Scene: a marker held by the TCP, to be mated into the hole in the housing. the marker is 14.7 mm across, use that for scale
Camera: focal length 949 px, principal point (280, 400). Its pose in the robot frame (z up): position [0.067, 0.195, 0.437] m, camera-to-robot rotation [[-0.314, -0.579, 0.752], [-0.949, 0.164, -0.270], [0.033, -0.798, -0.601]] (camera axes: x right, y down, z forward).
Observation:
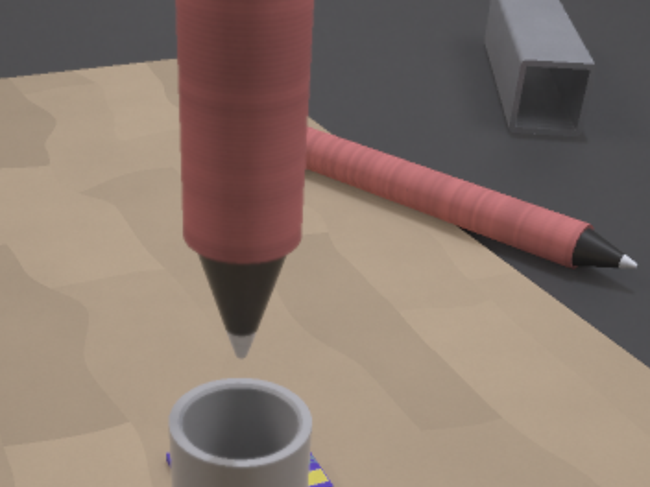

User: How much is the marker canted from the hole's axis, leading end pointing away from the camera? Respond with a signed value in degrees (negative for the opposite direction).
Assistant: 0
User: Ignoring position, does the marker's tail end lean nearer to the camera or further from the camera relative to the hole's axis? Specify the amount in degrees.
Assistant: 0°
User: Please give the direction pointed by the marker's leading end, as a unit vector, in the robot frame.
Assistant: [0.00, 0.00, -1.00]
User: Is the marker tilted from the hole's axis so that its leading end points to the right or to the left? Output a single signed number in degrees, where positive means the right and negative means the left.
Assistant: 0
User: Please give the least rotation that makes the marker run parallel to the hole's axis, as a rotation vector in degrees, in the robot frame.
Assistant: [0, 0, 0]
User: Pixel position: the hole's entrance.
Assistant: (240, 419)
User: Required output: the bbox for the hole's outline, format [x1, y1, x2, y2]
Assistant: [182, 385, 298, 457]
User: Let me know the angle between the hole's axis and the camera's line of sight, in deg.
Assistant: 52
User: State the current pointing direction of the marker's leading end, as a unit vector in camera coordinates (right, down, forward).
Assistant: [-0.03, 0.80, 0.60]
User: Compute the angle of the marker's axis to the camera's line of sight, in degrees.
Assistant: 56
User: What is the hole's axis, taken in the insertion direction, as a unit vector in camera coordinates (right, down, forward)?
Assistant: [-0.03, 0.80, 0.60]
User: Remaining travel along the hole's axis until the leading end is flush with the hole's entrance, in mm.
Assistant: 11.1 mm
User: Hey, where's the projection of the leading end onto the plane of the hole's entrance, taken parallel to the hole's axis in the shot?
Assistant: (240, 419)
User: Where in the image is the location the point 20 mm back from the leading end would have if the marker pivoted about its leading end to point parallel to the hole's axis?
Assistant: (242, 221)
